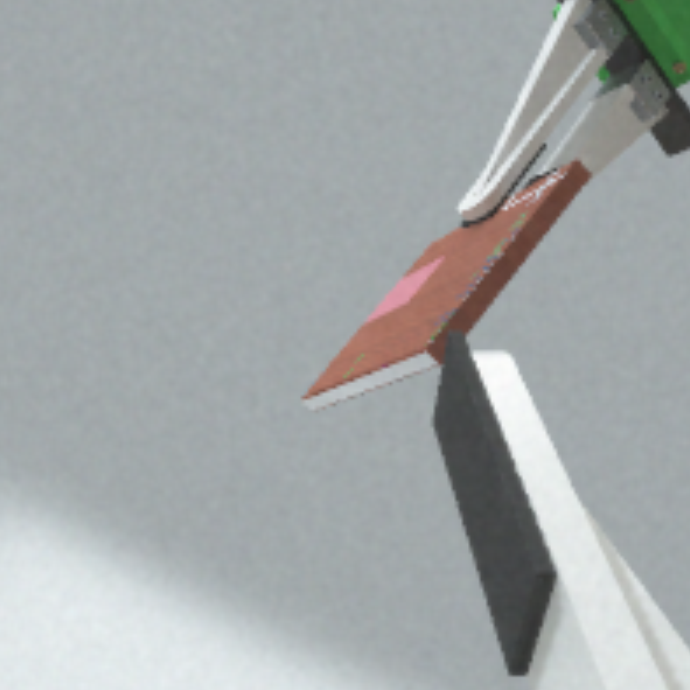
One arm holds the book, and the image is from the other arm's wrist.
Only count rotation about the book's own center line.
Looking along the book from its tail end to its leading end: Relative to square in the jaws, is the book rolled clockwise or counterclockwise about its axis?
clockwise
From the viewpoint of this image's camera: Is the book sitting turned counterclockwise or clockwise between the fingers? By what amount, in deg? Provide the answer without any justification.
counterclockwise, 9.0 degrees
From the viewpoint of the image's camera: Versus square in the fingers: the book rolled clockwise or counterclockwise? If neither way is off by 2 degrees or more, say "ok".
counterclockwise
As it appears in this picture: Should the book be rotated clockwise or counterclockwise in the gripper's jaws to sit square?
clockwise
